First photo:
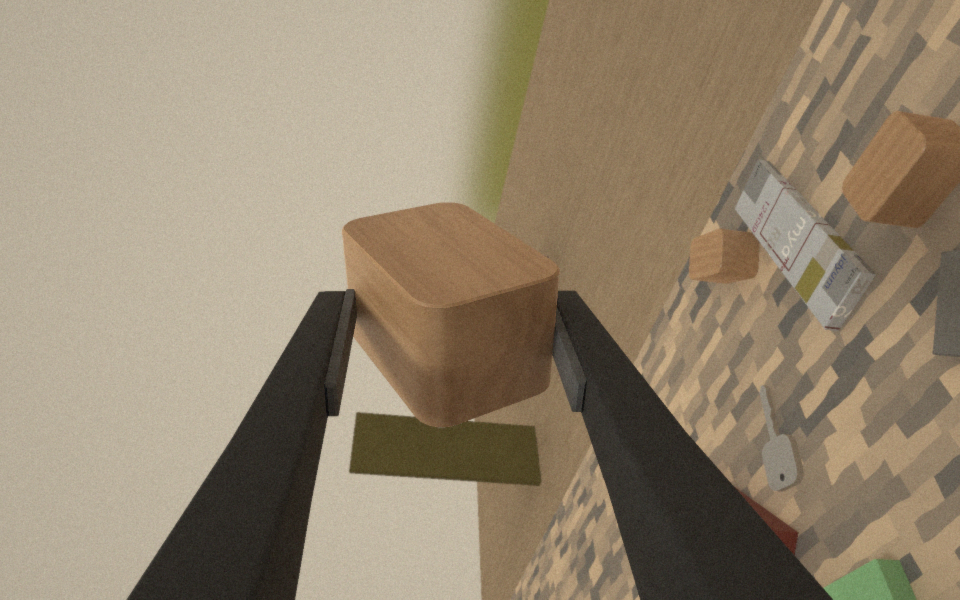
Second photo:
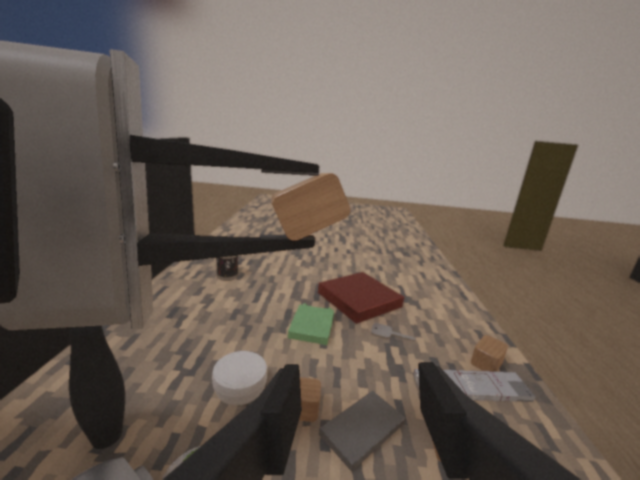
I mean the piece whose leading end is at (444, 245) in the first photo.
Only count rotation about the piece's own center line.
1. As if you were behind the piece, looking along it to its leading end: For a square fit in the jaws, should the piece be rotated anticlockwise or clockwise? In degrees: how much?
26° anticlockwise
